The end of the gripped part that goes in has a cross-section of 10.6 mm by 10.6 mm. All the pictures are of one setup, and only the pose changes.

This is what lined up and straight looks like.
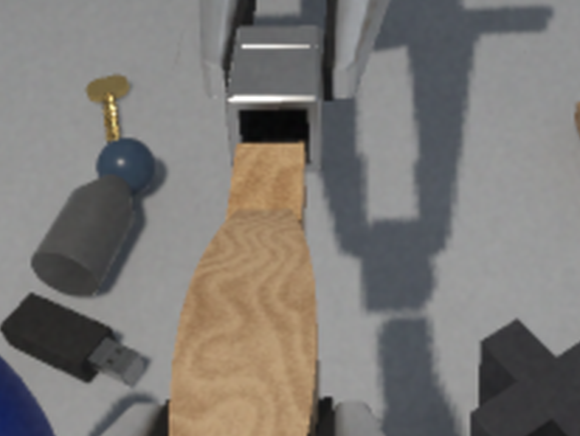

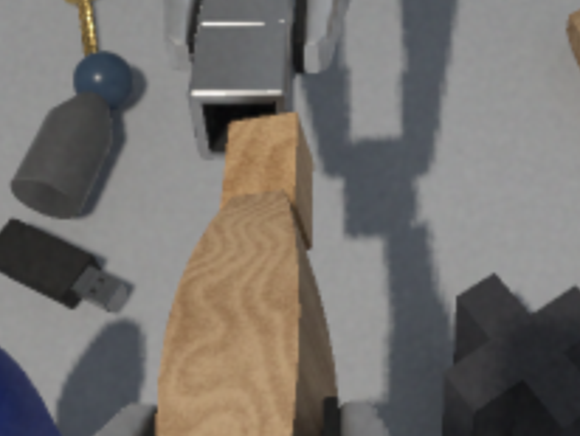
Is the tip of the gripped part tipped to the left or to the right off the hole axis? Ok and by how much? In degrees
0 degrees
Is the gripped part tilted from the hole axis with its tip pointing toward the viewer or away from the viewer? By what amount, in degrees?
4 degrees away
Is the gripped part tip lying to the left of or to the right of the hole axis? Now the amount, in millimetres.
5 mm right
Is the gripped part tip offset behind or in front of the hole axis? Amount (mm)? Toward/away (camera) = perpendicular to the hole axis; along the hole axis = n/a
2 mm in front
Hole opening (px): x=241, y=128
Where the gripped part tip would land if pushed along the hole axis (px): x=273, y=120
